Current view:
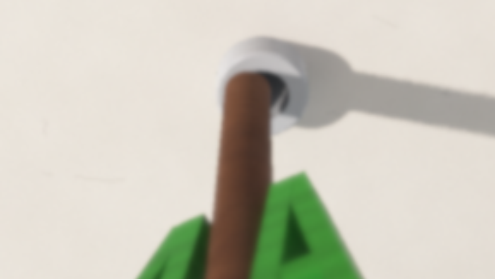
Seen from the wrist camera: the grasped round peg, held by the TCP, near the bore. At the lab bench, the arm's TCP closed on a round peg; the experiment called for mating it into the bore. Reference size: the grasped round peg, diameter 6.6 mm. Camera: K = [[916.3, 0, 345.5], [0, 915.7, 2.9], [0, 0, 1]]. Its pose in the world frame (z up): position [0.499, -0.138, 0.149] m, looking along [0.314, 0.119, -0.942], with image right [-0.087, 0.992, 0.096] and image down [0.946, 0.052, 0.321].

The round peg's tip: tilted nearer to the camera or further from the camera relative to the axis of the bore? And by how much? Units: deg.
2 deg further

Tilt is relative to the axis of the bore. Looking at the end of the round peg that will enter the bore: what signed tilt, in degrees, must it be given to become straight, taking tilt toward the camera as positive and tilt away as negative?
2°

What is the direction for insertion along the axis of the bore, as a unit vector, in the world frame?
[0.00, 0.00, -1.00]

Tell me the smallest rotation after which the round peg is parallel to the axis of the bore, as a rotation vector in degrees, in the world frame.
[0, 2, 0]

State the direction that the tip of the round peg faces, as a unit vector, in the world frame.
[0.04, 0.01, -1.00]

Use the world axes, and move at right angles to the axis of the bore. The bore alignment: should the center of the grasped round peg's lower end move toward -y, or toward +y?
+y

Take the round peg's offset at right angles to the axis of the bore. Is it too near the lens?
Yes
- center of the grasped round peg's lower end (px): [247, 92]
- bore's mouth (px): [262, 96]
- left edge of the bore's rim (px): [234, 96]
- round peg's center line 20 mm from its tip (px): [245, 154]
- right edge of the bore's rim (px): [289, 95]
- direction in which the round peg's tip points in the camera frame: [-0.09, -0.28, 0.95]
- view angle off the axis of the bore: 25 deg
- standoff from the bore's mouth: 1.6 mm
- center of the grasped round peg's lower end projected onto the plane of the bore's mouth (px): [247, 87]
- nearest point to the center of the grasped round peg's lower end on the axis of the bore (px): [262, 100]
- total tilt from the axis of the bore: 2 deg
